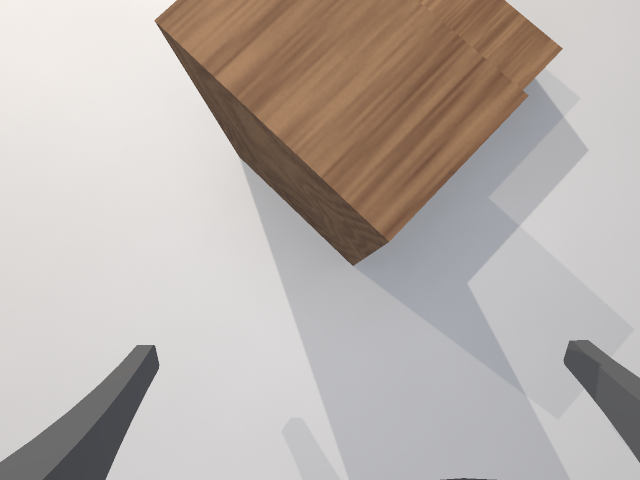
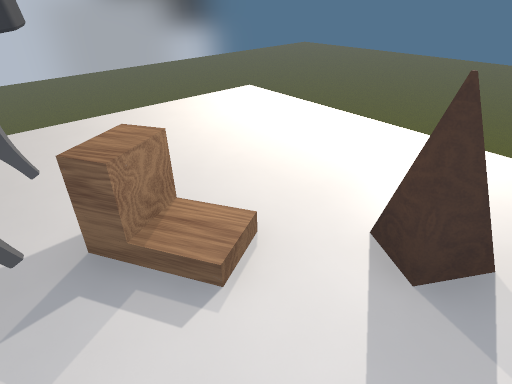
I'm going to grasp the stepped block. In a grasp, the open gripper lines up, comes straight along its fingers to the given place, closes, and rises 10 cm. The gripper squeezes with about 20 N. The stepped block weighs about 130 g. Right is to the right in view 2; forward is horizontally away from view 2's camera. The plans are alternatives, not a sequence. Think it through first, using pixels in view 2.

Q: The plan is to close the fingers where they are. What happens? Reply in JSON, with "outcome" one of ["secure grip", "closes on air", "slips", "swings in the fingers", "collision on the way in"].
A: Open fingertips: (35, 176) and (19, 259)
Their height above the table: 40 mm
Way in: clear.
Between the pads: nothing. They close 25 mm to the side of it.
Answer: {"outcome": "closes on air"}

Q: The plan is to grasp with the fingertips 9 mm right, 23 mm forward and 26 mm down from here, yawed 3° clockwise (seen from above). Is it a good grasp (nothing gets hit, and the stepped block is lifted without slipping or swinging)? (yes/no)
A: Open fingertips: (76, 191) and (68, 269)
Their height above the table: 14 mm
Way in: clear.
Between the pads: nothing. They close 5 mm to the side of it.
Answer: no

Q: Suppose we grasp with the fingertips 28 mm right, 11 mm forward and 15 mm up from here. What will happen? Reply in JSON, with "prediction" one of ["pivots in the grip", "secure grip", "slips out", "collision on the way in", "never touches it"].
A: Open fingertips: (74, 149) and (75, 219)
Their height above the table: 56 mm
Way in: clear.
The fingers overlap it by 16 mm from their tips.
They meet a corner or a slope.
That's too steep for friction to hold.
Answer: {"prediction": "slips out"}

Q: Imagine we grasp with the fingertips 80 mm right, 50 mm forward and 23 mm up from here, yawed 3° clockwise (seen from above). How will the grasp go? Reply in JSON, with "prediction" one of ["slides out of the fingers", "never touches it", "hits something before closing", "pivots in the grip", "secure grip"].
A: Open fingertips: (160, 120) and (185, 170)
Their height above the table: 63 mm
Way in: clear.
The fingers overlap it by 13 mm from their tips.
They meet a corner or a slope.
That's too steep for friction to hold.
Answer: {"prediction": "slides out of the fingers"}

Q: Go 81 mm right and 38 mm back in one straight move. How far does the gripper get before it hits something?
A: Path of the gripper's tip: (29, 210) to (145, 246)
Height above the table: 40 mm to 40 mm
After 52 mm, a finger hits the stepped block at (91, 185).
Answer: About 52 mm
